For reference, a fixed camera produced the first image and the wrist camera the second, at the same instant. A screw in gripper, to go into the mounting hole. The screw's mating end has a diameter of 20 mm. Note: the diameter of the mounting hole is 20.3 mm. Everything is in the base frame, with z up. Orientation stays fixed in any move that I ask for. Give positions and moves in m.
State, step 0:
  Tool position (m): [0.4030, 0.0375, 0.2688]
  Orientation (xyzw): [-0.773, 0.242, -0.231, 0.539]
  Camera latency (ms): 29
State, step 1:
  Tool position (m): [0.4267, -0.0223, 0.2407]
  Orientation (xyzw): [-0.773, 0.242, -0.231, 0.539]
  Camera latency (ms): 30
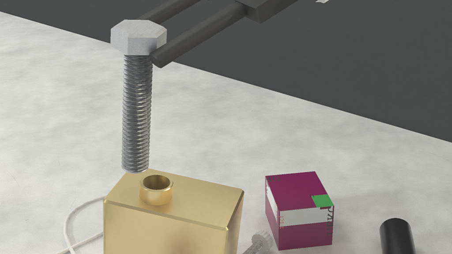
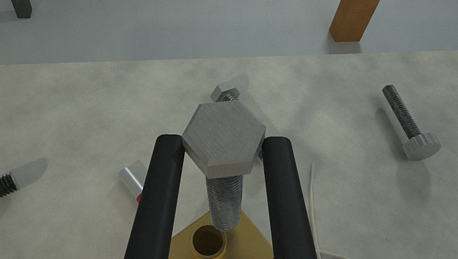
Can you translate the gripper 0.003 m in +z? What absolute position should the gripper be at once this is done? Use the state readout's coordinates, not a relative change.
[0.4267, -0.0223, 0.2437]
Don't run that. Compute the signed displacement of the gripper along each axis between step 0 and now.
[0.0237, -0.0598, -0.0281]
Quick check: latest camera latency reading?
30 ms
